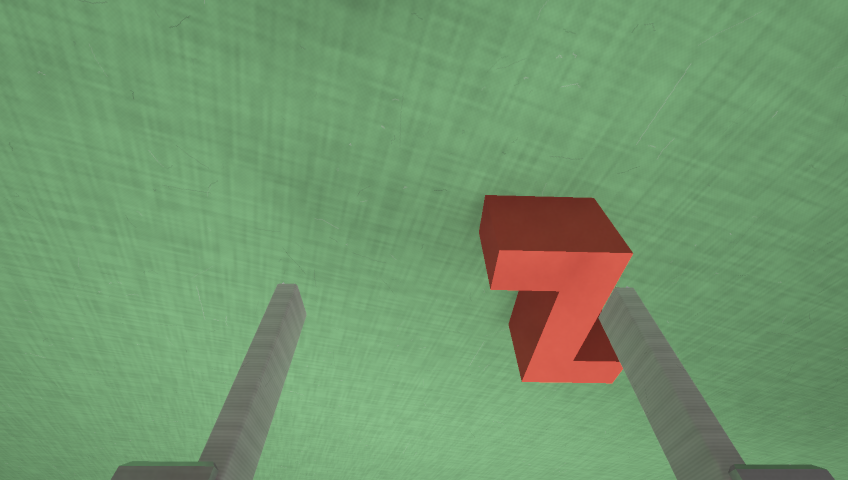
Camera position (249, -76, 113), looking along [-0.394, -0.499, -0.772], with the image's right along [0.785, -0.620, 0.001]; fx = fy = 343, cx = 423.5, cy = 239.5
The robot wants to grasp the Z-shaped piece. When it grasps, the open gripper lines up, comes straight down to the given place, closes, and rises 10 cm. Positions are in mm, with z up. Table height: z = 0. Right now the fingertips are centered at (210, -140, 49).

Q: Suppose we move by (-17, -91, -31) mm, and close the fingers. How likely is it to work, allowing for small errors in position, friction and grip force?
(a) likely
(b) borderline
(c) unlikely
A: c

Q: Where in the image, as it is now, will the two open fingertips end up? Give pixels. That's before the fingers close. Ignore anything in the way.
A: (442, 357) and (610, 359)
